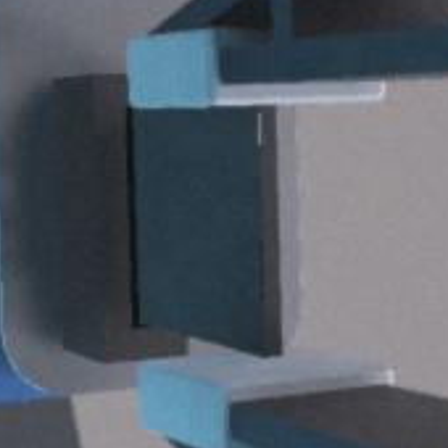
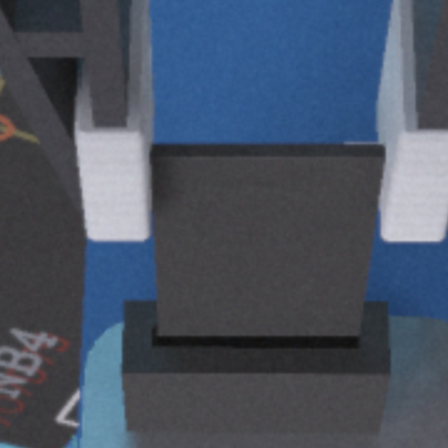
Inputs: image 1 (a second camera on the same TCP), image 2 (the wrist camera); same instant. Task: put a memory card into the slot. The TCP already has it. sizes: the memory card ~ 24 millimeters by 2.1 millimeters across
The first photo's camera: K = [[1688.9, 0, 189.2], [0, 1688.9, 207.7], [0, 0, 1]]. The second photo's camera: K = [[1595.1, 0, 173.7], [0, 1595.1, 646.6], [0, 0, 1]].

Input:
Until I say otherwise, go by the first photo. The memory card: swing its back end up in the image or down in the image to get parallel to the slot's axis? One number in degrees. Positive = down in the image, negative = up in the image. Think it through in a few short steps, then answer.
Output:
Leading end at [144, 215]
30 mm back along its center line: [261, 230]
If it were straight, that would be at [260, 229]
The difference has a component of 0.6 px down in the image
At about 10.47 px/mm, that's 0.6 / 10.47 = 0.1 mm
Its back end leans asin(0.1 / 30) = 0° that way
=> 0
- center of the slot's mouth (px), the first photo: [141, 217]
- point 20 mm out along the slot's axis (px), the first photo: [213, 226]
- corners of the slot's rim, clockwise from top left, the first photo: [124, 106], [151, 105], [158, 327], [131, 329]
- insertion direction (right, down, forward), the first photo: [-0.39, -0.04, 0.92]
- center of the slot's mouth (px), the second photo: [255, 336]
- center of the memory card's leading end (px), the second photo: [258, 329]
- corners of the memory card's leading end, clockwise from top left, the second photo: [159, 321], [358, 322], [358, 337], [158, 336]
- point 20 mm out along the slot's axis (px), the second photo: [261, 232]
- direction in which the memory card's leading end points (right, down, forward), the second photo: [0.02, 0.39, 0.92]
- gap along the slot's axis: 1.3 mm
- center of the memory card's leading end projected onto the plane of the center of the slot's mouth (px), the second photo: [258, 335]
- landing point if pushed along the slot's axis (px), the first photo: [140, 214]
